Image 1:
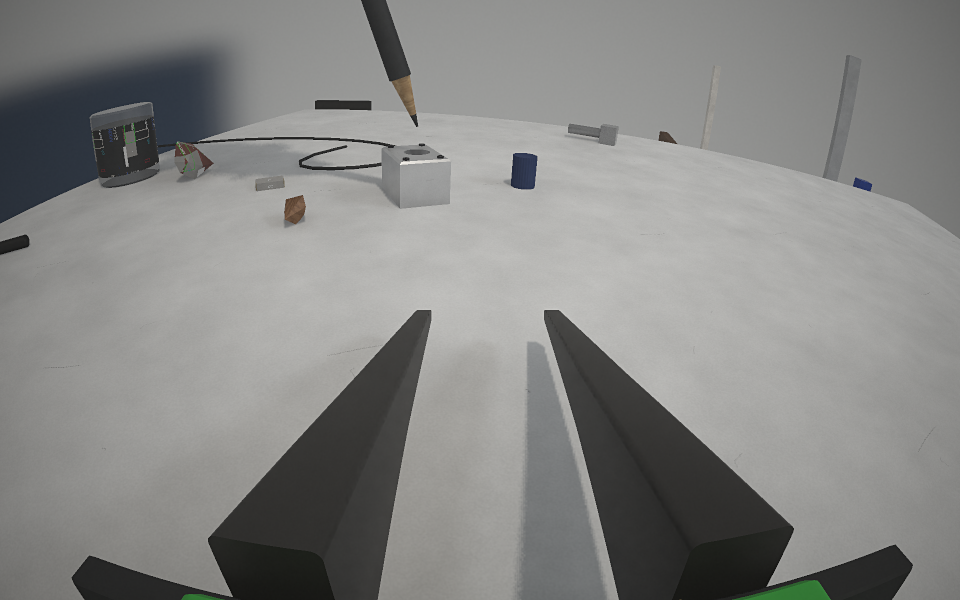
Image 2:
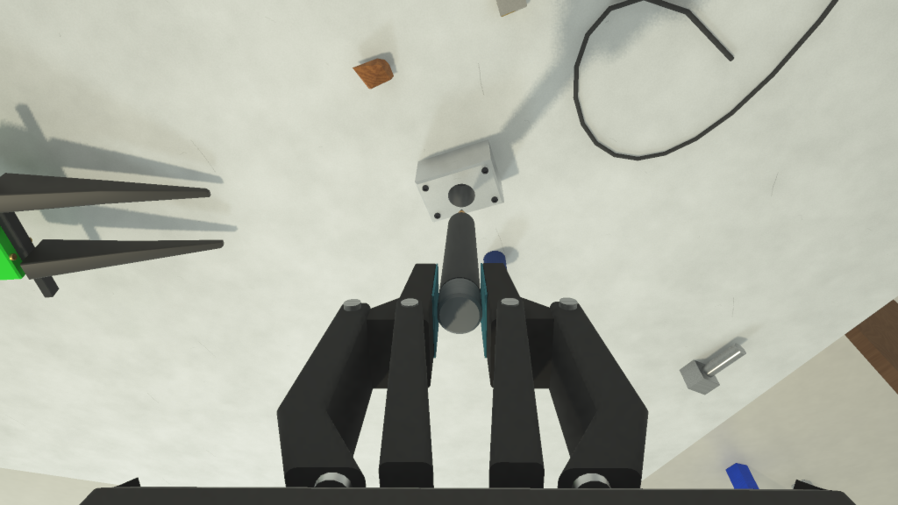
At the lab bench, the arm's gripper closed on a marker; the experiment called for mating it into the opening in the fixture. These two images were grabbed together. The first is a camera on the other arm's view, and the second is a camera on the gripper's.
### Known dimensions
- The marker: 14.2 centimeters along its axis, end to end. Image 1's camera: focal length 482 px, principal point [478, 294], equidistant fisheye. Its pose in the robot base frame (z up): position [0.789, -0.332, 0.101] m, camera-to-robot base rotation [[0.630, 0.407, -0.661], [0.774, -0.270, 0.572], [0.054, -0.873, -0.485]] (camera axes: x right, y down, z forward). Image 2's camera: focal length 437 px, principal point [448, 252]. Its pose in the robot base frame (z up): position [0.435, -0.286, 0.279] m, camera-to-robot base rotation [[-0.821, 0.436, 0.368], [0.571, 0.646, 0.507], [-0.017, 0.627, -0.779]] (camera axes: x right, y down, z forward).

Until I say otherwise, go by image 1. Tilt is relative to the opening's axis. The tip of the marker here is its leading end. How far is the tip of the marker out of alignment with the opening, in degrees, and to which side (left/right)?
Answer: 19.7 degrees, right

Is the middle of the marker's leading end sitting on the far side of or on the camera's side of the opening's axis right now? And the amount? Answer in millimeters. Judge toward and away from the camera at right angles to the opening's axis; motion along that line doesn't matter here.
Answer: 0 mm

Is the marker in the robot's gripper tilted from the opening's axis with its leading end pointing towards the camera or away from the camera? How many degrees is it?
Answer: 0.2° away

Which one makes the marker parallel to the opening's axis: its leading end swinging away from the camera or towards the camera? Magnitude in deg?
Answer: 0.2° towards
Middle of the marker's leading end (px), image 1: [417, 126]
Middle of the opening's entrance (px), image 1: [416, 152]
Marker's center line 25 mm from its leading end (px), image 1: [405, 91]
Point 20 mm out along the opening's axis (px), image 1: [417, 123]
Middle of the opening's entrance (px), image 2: [461, 195]
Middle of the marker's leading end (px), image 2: [461, 210]
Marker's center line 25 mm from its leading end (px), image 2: [461, 220]
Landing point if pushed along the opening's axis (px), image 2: [461, 195]
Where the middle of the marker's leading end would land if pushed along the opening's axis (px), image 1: [416, 152]

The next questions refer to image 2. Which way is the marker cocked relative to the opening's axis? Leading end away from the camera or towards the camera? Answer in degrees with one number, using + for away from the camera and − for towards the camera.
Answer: 19.7

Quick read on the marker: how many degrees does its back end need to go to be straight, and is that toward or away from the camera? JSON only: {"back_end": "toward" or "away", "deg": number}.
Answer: {"back_end": "away", "deg": 19.7}
